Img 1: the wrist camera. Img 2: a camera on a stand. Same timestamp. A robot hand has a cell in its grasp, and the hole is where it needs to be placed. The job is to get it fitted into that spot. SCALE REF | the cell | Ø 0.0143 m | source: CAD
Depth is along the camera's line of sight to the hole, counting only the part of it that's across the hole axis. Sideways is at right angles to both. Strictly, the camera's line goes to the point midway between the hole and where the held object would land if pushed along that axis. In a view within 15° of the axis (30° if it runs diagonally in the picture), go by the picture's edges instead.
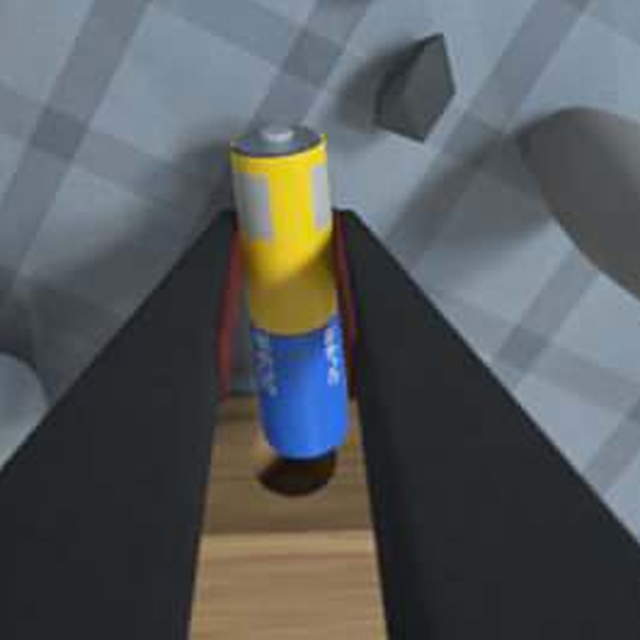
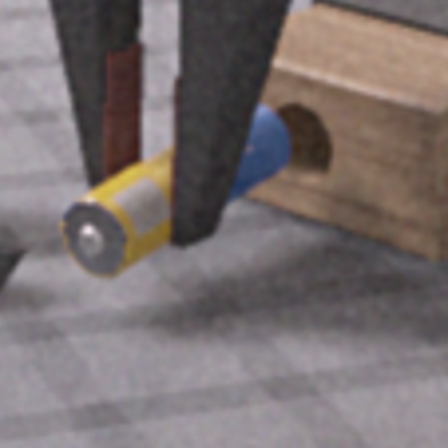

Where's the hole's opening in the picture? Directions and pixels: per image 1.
(293, 456)

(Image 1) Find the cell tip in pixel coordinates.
(305, 424)

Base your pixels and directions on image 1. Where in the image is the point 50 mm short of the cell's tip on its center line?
(276, 138)

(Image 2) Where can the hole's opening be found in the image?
(300, 142)

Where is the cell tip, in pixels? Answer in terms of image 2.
(259, 138)

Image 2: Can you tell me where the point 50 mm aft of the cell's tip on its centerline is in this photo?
(93, 240)

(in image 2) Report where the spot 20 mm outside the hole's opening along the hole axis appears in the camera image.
(231, 171)

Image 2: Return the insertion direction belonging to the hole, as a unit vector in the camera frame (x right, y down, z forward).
[0.71, -0.14, 0.69]

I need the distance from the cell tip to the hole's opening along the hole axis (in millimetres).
10.0 mm

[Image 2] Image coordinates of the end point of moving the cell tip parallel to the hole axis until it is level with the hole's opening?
(293, 125)

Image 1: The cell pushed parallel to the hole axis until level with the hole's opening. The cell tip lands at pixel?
(304, 471)

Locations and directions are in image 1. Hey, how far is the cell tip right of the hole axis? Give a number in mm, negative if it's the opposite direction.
1.9

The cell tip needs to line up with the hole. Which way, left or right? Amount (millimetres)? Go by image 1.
left, 1.9 mm

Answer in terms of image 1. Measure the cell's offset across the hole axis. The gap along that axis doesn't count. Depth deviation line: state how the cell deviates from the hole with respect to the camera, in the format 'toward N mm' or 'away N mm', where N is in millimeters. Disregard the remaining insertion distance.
toward 3.0 mm

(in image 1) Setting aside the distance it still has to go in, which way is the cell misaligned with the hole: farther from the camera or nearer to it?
Nearer

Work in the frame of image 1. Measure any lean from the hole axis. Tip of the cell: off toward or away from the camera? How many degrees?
Toward, 4°

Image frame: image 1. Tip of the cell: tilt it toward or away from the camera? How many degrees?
Away, 4°

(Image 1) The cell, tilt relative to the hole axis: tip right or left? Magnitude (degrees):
right, 5°
